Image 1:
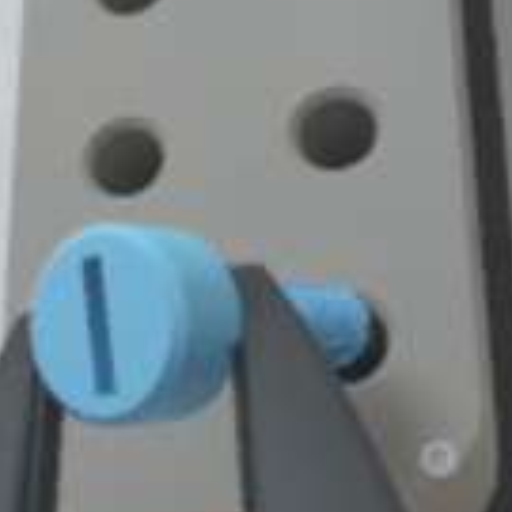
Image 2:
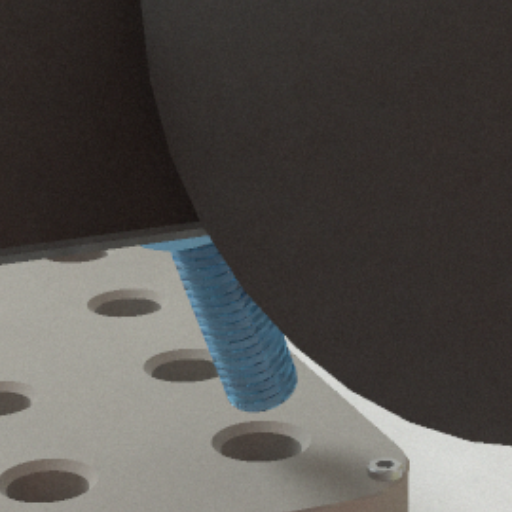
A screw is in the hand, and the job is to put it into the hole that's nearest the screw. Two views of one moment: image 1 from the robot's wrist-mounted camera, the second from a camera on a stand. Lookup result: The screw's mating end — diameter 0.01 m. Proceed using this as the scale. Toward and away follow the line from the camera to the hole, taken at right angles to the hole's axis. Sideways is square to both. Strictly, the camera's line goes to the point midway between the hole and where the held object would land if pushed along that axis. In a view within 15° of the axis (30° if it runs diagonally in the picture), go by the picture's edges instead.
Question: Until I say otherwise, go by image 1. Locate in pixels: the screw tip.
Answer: (333, 325)
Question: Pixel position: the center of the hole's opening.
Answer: (344, 340)
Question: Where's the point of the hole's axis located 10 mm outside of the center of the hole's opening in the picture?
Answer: (329, 313)
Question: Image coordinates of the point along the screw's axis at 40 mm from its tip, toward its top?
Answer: (121, 325)
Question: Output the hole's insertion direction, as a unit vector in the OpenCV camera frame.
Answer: [0.31, 0.35, 0.88]
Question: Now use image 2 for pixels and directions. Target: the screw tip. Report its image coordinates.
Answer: (262, 386)
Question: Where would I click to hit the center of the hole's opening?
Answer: (261, 440)
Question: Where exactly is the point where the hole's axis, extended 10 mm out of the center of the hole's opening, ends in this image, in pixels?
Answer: (259, 371)
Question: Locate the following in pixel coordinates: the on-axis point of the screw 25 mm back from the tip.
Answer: (211, 248)
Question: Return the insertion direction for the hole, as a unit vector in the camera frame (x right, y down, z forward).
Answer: [0.06, 0.90, 0.44]
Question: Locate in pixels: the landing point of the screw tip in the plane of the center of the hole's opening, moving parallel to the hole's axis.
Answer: (264, 443)
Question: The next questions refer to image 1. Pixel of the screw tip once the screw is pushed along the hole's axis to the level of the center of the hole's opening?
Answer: (345, 347)
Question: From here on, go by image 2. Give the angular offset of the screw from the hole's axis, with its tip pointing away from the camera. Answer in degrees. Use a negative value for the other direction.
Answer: +23.2
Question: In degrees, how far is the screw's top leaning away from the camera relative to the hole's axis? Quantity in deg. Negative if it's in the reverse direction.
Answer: -23.2
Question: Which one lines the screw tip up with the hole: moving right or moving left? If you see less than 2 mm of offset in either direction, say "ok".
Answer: ok
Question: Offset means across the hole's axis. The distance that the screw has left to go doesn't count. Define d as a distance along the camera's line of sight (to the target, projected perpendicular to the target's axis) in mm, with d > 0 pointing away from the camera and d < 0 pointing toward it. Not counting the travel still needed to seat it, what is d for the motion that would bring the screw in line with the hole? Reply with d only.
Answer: 0.8
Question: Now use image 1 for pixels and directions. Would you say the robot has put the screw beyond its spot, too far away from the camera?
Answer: No
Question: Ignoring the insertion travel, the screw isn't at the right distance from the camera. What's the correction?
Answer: Move it farther from the camera.
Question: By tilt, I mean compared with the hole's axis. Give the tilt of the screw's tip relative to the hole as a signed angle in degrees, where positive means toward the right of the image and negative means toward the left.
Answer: +25.8°
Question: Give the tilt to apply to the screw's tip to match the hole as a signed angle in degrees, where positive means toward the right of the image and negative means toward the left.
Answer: -25.8°
